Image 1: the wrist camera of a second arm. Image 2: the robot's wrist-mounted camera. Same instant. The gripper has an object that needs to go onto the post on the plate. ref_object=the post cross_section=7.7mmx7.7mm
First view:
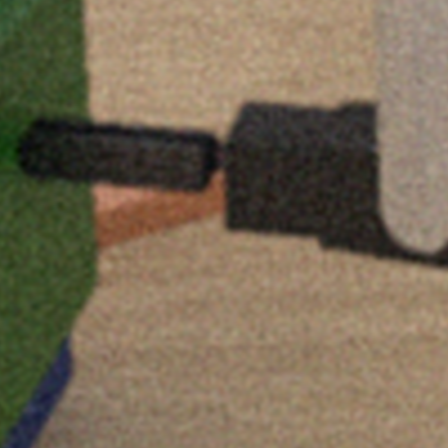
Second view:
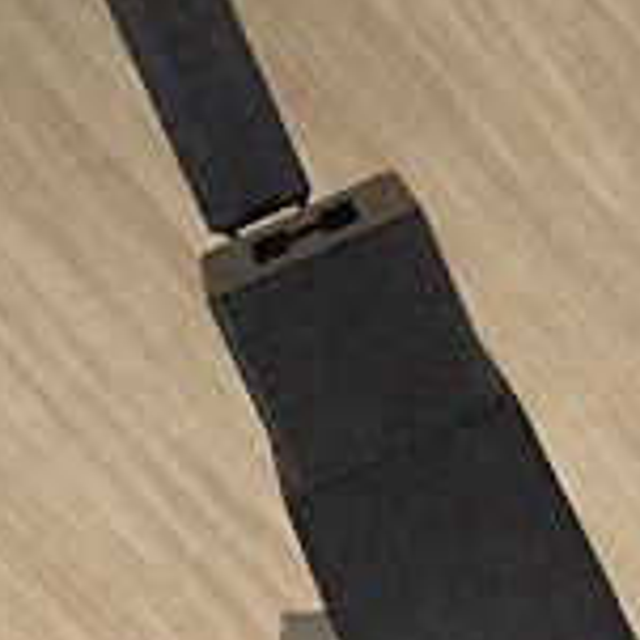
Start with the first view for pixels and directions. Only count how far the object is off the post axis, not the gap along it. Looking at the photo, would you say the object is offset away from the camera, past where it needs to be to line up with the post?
Yes
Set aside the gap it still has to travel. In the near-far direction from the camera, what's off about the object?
It's too far from the camera.
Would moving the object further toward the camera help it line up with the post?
Yes
